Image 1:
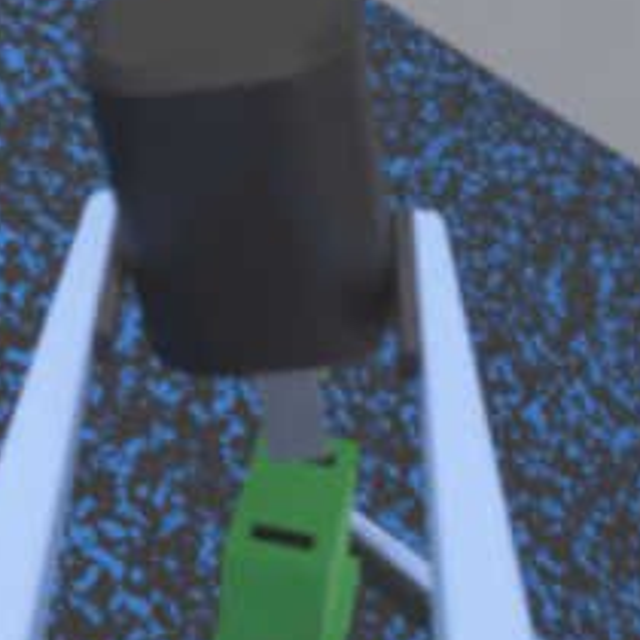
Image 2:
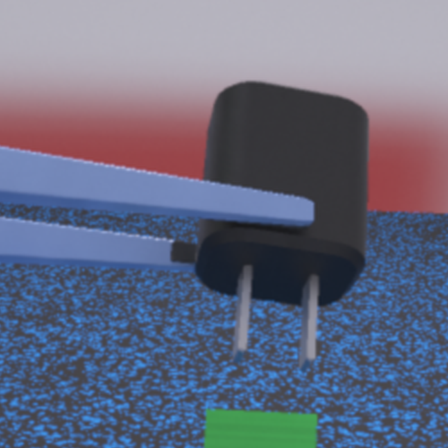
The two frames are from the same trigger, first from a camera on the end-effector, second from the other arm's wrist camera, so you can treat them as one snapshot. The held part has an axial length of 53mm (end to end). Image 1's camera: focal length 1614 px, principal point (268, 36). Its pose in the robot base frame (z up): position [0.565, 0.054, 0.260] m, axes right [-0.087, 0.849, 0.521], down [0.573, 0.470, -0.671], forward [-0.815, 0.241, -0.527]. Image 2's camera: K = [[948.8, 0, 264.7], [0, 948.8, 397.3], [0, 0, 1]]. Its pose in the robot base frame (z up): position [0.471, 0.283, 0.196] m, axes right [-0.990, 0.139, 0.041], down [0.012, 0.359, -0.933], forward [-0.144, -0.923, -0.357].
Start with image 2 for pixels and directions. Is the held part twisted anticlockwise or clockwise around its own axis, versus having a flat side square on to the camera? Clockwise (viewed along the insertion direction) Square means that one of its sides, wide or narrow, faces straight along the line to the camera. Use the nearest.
anticlockwise

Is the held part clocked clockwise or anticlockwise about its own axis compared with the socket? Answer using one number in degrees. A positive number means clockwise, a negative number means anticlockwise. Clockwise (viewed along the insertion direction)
-10

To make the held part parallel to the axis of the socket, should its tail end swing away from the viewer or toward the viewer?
toward

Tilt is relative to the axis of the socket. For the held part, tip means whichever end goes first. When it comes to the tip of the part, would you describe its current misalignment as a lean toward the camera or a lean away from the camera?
Toward

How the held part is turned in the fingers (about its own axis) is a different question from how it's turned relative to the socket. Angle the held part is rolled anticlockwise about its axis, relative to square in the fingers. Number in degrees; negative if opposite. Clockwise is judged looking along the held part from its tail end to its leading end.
0

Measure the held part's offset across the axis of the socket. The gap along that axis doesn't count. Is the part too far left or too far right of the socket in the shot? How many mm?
Right, 1.6 mm

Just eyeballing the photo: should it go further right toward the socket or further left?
It should go further left.

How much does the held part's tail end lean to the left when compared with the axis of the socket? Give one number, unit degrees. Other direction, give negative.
-1
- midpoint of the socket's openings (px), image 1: (293, 494)
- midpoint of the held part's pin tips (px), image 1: (301, 418)
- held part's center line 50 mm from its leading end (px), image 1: (224, 18)
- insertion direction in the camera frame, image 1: [-0.05, 0.86, 0.51]
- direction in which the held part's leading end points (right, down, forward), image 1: [0.16, 0.88, 0.45]
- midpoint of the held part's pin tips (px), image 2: (273, 361)
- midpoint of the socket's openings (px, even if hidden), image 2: (261, 415)
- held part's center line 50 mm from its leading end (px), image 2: (286, 134)
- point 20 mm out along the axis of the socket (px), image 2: (266, 308)
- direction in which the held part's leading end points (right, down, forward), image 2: [-0.06, 0.93, -0.36]
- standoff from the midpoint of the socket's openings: 10.1 mm
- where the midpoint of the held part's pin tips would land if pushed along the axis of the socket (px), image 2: (270, 416)
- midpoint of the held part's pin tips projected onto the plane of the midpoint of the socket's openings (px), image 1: (295, 483)

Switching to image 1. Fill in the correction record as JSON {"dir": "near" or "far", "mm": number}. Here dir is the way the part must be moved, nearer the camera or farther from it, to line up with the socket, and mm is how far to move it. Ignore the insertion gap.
{"dir": "near", "mm": 1.6}

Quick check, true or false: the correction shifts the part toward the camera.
True
